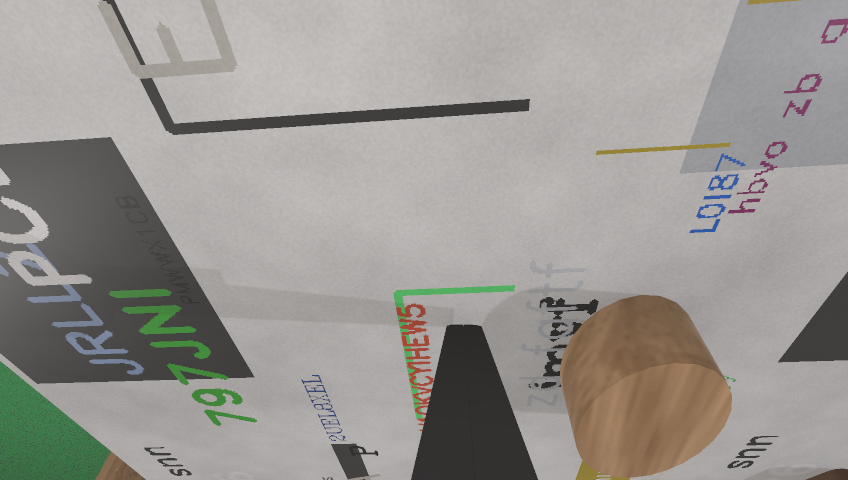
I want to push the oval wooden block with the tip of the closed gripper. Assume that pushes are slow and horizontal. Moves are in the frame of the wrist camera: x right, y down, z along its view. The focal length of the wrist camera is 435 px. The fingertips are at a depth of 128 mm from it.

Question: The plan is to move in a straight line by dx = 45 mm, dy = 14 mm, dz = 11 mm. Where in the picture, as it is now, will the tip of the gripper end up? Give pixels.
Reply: (599, 369)

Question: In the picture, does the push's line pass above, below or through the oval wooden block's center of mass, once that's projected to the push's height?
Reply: Through it

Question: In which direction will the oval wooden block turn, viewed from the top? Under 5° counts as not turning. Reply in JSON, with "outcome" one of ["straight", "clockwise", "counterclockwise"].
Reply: {"outcome": "straight"}

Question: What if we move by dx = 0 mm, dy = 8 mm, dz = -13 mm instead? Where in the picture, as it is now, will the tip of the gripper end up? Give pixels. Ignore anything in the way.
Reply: (467, 371)
